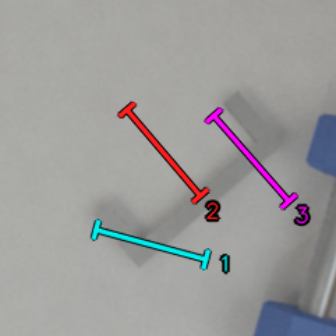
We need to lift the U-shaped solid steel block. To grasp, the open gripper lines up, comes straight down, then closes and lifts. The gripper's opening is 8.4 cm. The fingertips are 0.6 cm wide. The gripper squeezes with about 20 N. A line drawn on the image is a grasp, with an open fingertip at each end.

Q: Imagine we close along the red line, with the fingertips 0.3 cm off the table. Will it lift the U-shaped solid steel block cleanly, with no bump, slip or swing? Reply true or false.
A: false
